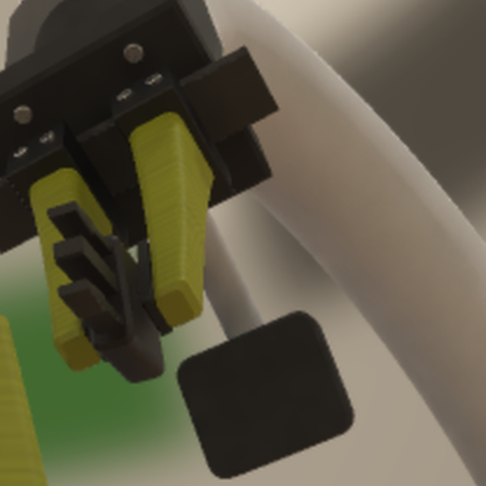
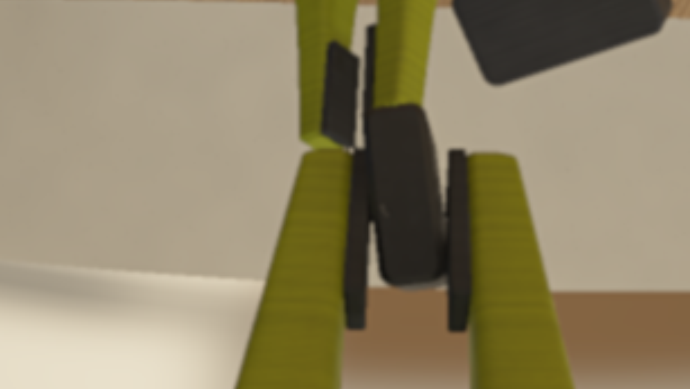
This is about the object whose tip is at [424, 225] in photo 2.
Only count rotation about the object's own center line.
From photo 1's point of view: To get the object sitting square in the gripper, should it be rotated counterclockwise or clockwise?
Counterclockwise
